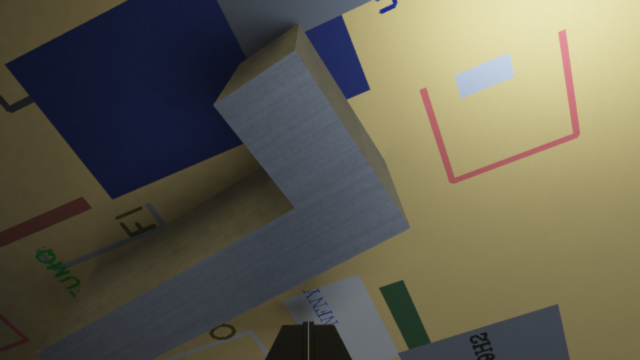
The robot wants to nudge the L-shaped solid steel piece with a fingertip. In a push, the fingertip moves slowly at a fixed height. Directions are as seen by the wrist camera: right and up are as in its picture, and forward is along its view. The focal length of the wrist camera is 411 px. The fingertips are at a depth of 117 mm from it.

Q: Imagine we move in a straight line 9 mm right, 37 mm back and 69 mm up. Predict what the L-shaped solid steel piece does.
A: It slides, and turns counterclockwise by about 30° (seen from above).

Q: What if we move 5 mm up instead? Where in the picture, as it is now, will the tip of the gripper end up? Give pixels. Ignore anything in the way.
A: [308, 324]
